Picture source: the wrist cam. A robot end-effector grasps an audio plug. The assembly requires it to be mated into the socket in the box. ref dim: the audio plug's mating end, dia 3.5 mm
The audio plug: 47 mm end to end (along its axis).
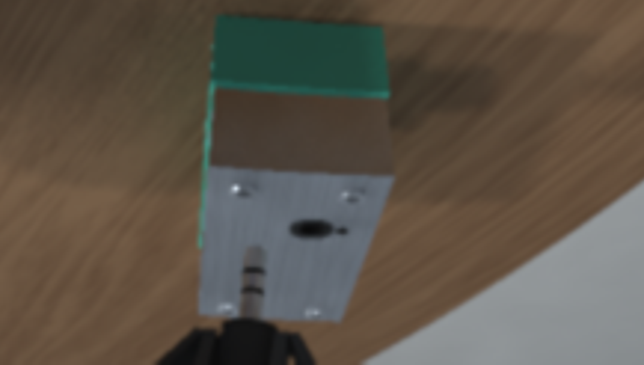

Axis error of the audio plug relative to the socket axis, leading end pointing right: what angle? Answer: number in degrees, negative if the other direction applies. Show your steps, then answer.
Leading end at (256, 248)
10 mm back along its center line: (251, 304)
If it were straight, that would be at (256, 304)
The difference has a component of 4.4 px left
At about 6.79 px/mm, that's 4.4 / 6.79 = 0.6 mm
Its back end leans asin(0.6 / 10) = 3° that way, so its leading end points right
=> 3
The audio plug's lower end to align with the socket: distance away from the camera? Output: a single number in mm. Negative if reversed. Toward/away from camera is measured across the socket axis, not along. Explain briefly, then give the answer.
Leading end at (256, 248), socket at (311, 229)
Gap along the axis ≈ 5.8 mm
Pushed straight in, it lands at (256, 216)
Its miss has a component of 12.0 px toward the camera
Scale that way ≈ 2.83 px/mm
Offset = 12.0 / 2.83 = 4.2 mm
=> 4.2
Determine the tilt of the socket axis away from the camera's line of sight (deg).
62°
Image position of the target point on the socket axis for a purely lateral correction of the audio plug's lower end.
(312, 259)
